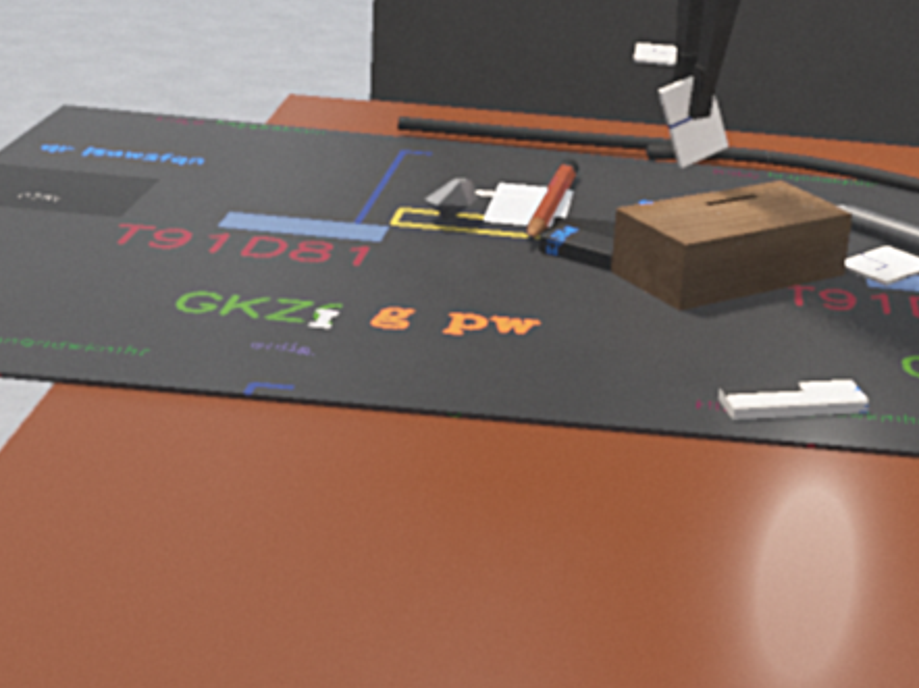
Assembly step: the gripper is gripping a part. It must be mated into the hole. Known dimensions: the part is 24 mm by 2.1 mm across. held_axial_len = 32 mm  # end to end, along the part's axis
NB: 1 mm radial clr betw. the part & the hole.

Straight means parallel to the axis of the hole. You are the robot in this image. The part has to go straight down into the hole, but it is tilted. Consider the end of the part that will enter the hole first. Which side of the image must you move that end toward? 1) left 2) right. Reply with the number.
1
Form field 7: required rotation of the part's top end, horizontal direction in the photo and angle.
Right, 19.7°
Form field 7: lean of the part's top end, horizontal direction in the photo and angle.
Left, 19.7°
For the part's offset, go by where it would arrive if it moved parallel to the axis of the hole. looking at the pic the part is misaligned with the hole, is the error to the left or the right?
to the left
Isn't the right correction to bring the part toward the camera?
Yes
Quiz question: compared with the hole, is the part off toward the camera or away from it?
Away from it
